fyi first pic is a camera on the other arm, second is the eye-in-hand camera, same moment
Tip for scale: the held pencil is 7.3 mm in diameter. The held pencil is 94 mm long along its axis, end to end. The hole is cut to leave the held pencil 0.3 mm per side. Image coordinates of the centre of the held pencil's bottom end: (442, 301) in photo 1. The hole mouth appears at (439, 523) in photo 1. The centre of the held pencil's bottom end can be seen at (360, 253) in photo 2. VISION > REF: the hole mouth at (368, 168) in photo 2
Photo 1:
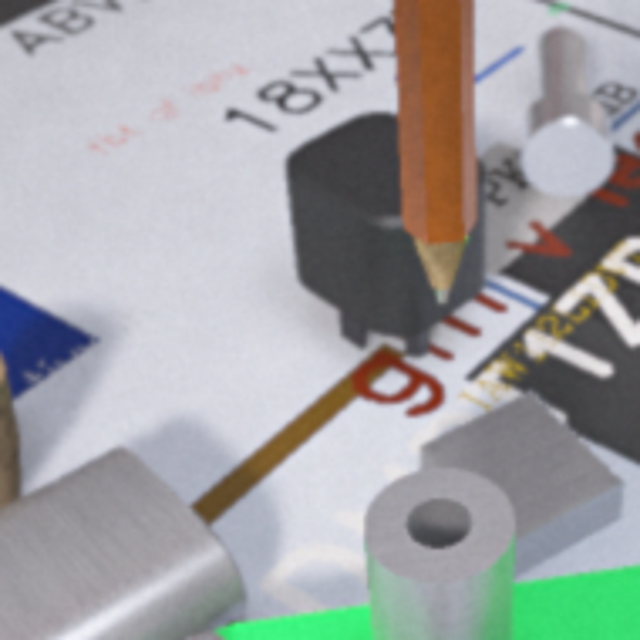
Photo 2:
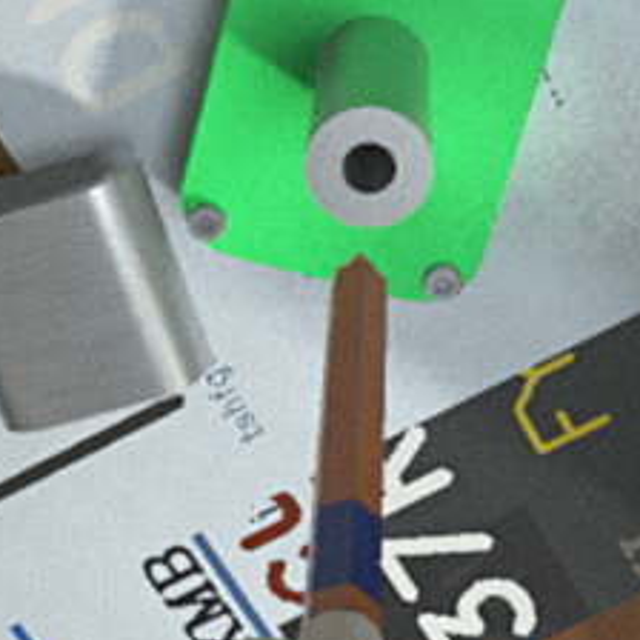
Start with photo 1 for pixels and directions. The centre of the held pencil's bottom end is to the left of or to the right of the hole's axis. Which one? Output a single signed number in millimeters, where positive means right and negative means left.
1
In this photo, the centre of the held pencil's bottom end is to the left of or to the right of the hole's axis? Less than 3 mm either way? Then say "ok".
ok
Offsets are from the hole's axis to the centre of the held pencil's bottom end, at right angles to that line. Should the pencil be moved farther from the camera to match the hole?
No
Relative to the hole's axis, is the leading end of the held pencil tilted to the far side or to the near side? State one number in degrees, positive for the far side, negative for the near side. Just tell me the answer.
0
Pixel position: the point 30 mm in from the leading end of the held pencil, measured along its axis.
(435, 48)
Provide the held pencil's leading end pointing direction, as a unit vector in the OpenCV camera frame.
[-0.06, 0.77, 0.64]
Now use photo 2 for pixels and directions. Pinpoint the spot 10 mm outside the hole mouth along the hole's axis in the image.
(367, 194)
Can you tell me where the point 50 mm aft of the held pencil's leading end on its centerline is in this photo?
(350, 447)
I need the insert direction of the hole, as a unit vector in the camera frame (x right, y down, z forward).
[-0.01, -0.37, 0.93]
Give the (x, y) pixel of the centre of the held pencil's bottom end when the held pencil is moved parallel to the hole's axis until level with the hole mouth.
(365, 158)
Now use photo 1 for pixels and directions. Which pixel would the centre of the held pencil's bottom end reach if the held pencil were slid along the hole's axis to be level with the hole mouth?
(448, 516)
